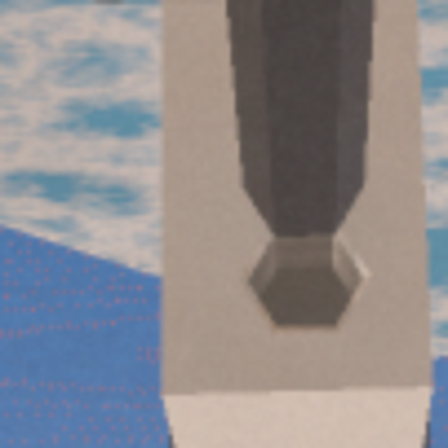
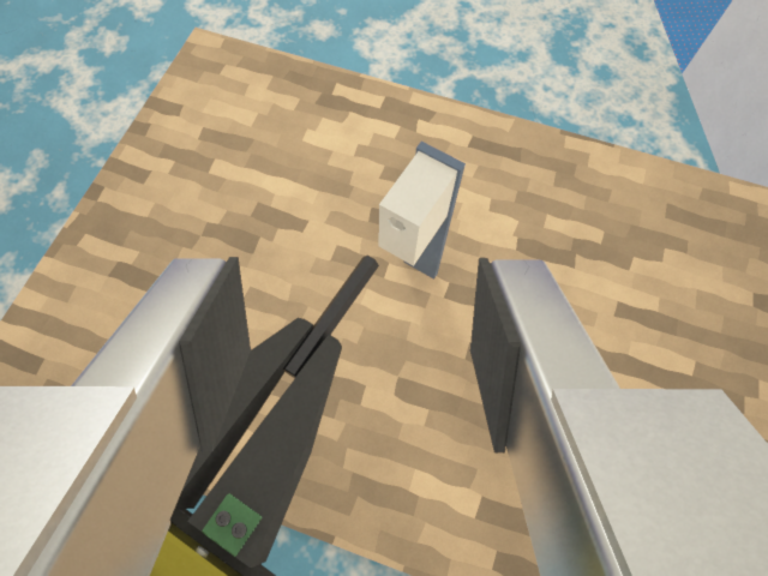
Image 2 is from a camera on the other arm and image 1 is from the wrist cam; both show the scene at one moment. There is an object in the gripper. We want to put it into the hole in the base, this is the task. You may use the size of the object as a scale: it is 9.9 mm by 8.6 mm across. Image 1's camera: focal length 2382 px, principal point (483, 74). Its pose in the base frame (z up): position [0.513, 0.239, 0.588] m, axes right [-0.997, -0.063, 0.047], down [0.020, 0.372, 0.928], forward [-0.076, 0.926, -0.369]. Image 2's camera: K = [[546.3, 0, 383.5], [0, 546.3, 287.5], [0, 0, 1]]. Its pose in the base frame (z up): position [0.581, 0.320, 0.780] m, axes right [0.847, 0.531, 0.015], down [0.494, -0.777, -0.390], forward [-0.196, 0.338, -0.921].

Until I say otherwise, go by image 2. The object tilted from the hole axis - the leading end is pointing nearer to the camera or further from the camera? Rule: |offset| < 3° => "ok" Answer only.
ok
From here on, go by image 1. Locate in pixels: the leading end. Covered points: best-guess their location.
(303, 188)
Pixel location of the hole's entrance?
(305, 277)
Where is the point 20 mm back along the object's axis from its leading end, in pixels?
(302, 101)
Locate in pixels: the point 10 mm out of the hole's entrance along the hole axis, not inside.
(304, 244)
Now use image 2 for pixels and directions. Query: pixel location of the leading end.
(371, 260)
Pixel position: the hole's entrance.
(396, 224)
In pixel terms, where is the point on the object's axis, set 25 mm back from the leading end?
(344, 298)
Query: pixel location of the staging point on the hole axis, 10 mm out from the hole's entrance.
(387, 238)
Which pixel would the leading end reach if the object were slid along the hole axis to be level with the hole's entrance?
(396, 224)
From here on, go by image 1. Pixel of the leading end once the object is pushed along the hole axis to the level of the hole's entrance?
(305, 277)
